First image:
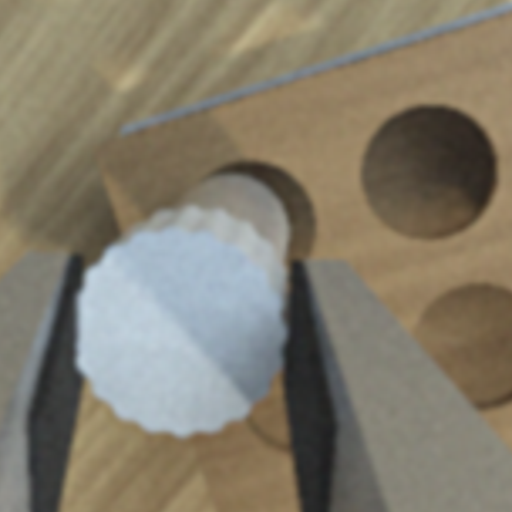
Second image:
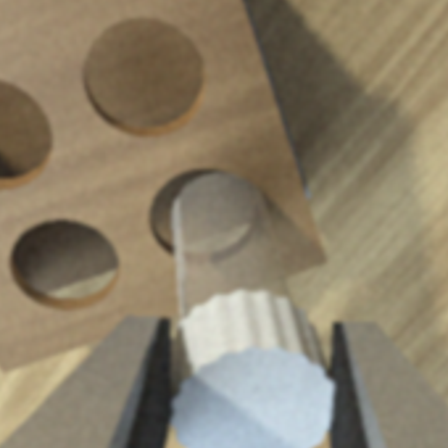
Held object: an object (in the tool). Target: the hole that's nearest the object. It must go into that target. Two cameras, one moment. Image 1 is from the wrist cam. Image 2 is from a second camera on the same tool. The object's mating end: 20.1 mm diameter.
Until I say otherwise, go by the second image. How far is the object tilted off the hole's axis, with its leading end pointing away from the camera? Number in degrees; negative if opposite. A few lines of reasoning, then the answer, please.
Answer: Leading end at (219, 214)
50 mm back along its center line: (245, 356)
If it were straight, that would be at (246, 360)
The difference has a component of 4.0 px towards the camera
At about 4.74 px/mm, that's 4.0 / 4.74 = 0.8 mm
Its tail end leans asin(0.8 / 50) = 1° that way, so its leading end points away from the camera
Answer: 1

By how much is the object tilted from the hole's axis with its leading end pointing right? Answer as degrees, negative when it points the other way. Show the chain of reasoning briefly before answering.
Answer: Leading end at (219, 214)
50 mm back along its center line: (245, 356)
If it were straight, that would be at (246, 360)
The difference has a component of 0.4 px left
At about 6.08 px/mm, that's 0.4 / 6.08 = 0.1 mm
Its tail end leans asin(0.1 / 50) = 0° that way
Answer: 0

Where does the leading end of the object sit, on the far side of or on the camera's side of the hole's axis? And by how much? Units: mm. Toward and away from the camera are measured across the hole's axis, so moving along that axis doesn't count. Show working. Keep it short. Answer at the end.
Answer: Leading end at (219, 214), hole at (203, 218)
Gap along the axis ≈ 0.3 mm
Pushed straight in, it lands at (219, 213)
Its miss has a component of 1.9 px towards the camera
Scale that way ≈ 4.17 px/mm
Offset = 1.9 / 4.17 = 0.5 mm
Answer: Camera's side, 0.5 mm

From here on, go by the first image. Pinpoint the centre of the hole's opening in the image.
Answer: (250, 226)

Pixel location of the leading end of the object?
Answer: (230, 231)

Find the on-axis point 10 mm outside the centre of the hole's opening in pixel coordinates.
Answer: (245, 236)

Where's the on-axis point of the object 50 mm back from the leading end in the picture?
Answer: (193, 303)

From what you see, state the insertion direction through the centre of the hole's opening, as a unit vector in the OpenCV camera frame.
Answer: [0.11, -0.21, 0.97]

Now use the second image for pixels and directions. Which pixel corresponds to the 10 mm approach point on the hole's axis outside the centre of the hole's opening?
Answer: (207, 241)

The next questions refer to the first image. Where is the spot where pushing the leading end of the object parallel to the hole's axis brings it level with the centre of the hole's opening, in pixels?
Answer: (230, 230)
